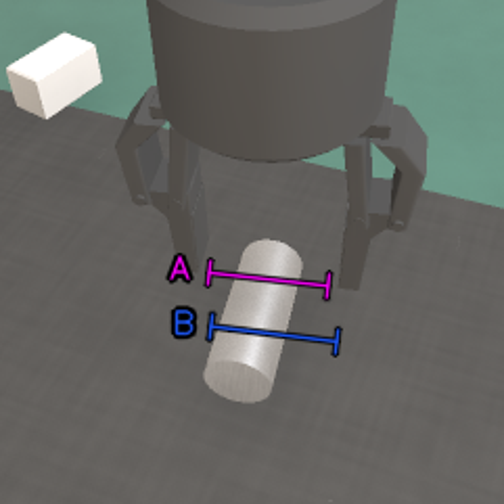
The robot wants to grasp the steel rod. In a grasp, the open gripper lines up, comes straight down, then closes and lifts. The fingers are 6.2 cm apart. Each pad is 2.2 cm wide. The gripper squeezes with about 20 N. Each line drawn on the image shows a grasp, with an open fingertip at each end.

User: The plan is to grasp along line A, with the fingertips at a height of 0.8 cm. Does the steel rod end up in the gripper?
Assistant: Yes
